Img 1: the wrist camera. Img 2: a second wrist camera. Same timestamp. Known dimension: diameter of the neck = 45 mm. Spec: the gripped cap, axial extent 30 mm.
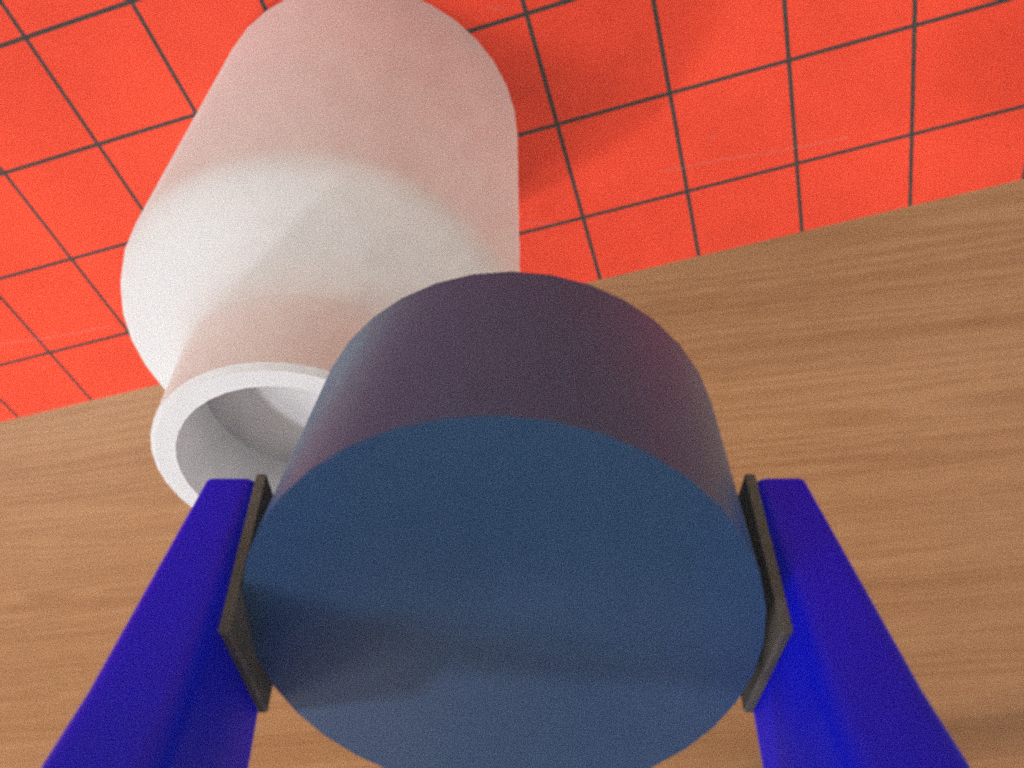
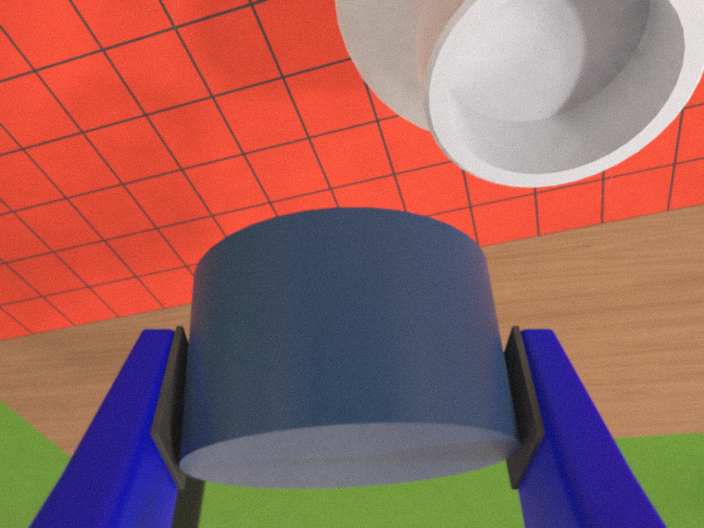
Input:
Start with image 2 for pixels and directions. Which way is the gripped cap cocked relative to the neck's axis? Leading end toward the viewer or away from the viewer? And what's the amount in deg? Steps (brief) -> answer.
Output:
If it were straight, the gripped cap would be seen about 51° from end-on
It's seen about 64° from end-on
Its back end leans 64 - 51 = 13° away from the viewer, so its leading end points toward the viewer
=> Toward, 13°
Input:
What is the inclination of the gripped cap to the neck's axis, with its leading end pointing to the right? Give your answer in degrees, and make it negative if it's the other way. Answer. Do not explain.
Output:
0
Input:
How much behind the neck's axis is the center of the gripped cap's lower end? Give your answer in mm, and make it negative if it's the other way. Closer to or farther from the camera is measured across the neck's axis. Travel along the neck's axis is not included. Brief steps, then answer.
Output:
Image 2: leading end at [341, 286], neck at [562, 87]
Image 1: leading end at [514, 455], neck at [291, 467]
Let g be the gap along the axis, d the offset away from image 2's camera, and s the offset to the right in image 2
s ≈ -41.3 mm
In image 2 it looks 14.6 mm out along the axis: 0.6 g + 0.76 d + 0.25 s = 14.6
In image 1 it looks -7.1 mm out along the axis: 0.77 g - 0.54 d + 0.34 s = -7.1
Solving: g = 20.6 mm, d = 16.5 mm
=> 16.5
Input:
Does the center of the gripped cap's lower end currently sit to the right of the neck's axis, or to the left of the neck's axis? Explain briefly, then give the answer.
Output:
Leading end at [341, 286], neck at [562, 87]
Gap along the axis ≈ 20.6 mm
Pushed straight on, it lands at [342, 204]
Its miss has a component of 233.9 px to the left
Scale that way ≈ 5.67 px/mm
Offset = 233.9 / 5.67 = 41.3 mm
=> Left
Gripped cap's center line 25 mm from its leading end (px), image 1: [503, 598]
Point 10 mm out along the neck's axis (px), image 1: [280, 516]
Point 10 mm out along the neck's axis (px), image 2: [577, 124]
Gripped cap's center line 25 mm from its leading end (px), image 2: [349, 431]
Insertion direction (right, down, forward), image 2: [0.00, -0.76, 0.65]
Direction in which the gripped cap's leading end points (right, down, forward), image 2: [-0.05, -0.88, 0.46]
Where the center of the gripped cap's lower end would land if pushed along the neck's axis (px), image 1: [513, 347]
